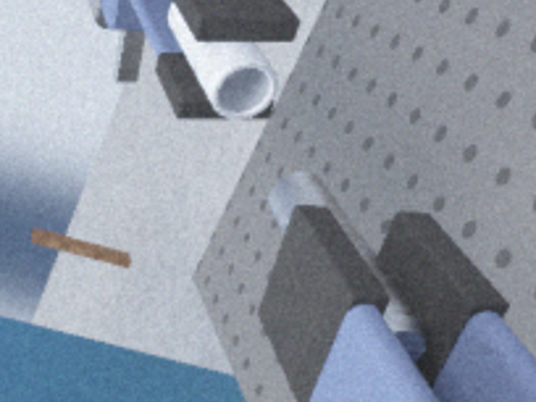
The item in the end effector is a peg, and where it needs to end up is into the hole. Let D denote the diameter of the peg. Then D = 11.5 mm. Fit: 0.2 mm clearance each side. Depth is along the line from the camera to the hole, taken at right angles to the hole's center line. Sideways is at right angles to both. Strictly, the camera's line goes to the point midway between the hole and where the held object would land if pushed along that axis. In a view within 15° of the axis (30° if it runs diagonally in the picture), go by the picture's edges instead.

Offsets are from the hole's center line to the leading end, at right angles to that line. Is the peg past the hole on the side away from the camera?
Yes

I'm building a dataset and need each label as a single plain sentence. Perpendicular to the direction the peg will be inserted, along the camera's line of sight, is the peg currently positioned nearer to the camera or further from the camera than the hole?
It is positioned further from the camera.

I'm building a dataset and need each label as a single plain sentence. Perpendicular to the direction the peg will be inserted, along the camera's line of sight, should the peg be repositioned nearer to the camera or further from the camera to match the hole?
It should be repositioned nearer to the camera.

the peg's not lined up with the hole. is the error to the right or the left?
to the left

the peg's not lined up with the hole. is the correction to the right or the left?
to the right

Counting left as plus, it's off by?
2.0 mm
